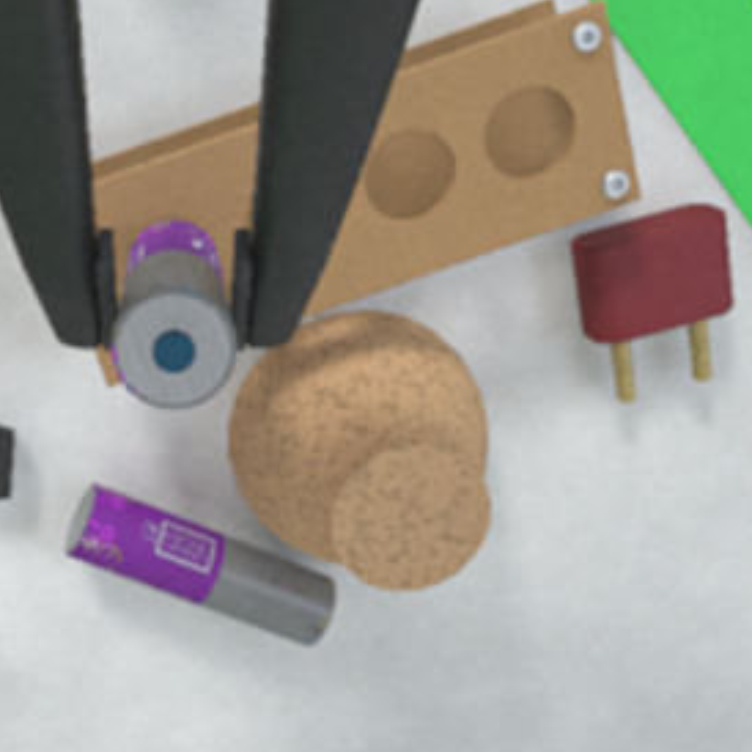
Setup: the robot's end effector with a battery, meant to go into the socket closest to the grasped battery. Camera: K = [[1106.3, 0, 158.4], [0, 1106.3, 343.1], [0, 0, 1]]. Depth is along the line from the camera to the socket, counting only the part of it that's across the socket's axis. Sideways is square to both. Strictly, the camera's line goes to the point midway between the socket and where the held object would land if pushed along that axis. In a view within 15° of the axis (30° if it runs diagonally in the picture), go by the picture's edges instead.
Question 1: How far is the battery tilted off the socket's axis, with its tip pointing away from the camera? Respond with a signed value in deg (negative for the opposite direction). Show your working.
Tip at (173, 265)
50 mm back along its center line: (173, 325)
If it were straight, that would be at (206, 342)
The difference has a component of 28.4 px nearer to the camera
At about 5.97 px/mm, that's 28.4 / 5.97 = 4.8 mm
Its tail end leans asin(4.8 / 50) = 6° that way, so its tip points further from the camera
Answer: 6

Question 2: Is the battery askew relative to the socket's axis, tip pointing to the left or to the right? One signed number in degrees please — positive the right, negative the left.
4
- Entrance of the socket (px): (172, 260)
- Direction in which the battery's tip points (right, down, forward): [0.01, -0.26, 0.97]
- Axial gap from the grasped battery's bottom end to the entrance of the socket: 3.1 mm
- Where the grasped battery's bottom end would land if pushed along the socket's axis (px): (172, 261)
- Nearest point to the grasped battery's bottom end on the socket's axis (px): (173, 264)
